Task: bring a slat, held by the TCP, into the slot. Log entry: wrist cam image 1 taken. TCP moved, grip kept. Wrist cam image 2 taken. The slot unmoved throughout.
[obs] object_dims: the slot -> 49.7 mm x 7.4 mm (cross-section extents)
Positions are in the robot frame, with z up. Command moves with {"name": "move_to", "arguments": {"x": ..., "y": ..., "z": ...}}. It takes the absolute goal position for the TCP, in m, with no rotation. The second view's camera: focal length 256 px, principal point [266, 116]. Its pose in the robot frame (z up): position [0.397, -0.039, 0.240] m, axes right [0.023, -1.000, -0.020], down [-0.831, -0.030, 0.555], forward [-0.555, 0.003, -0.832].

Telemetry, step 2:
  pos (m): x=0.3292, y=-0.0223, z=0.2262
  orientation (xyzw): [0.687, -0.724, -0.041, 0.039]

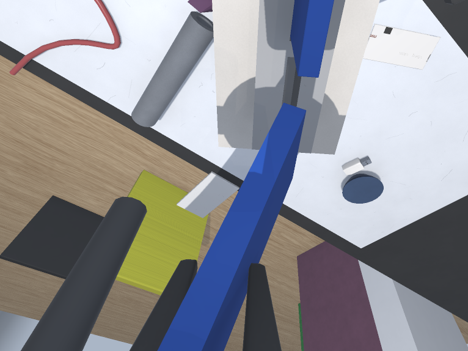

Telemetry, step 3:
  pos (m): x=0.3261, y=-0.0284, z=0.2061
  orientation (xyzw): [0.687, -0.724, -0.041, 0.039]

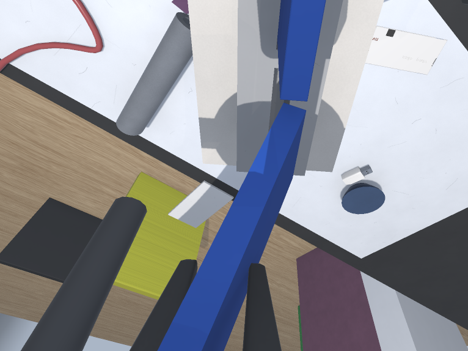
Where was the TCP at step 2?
x=0.3292, y=-0.0223, z=0.2262
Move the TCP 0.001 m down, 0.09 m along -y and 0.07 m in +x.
{"name": "move_to", "arguments": {"x": 0.3961, "y": -0.1184, "z": 0.2051}}
